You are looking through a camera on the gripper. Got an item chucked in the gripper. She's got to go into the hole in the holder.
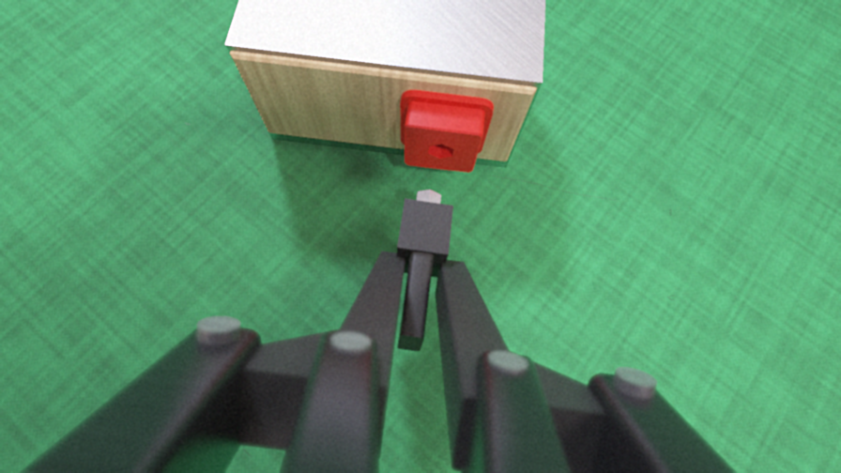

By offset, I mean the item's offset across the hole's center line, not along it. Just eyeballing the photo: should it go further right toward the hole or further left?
It should go further right.

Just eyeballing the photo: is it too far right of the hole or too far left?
It's too far left.

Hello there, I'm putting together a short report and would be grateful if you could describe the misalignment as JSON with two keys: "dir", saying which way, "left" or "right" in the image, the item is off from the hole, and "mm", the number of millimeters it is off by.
{"dir": "left", "mm": 1.7}

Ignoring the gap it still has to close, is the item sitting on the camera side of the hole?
No

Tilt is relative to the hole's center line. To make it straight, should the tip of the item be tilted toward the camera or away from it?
The tip should be tilted 7° toward the camera.
